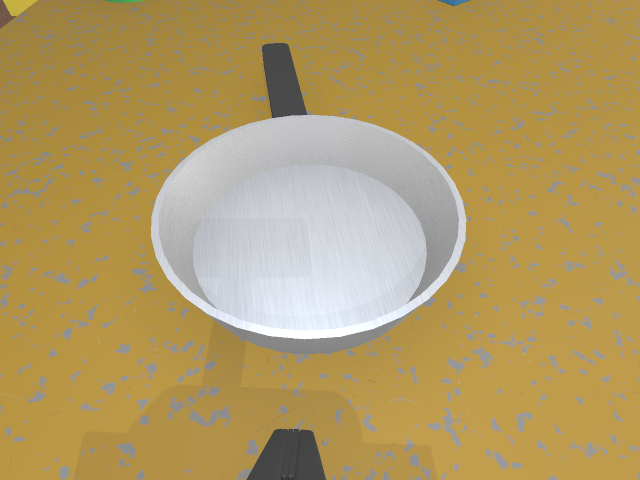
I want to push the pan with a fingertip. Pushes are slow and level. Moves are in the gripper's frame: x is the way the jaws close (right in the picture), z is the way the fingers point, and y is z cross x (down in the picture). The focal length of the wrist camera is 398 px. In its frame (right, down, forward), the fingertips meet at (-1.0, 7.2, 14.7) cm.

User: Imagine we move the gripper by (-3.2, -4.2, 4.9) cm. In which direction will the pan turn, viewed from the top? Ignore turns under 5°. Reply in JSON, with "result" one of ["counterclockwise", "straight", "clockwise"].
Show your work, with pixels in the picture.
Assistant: The push goes from (293, 433) to (237, 285).
In the picture, it goes mostly up.
The center of mass is at (307, 216).
The push's line passes left of the center of mass.
Pushing up, left of the center of mass, turns it clockwise.
Answer: {"result": "clockwise"}

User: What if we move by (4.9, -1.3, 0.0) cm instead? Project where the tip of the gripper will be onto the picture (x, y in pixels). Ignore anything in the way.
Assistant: (429, 405)

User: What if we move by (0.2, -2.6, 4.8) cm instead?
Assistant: (307, 321)

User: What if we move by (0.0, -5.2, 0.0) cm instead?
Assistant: (296, 297)

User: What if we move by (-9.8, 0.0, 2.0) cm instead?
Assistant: (67, 393)
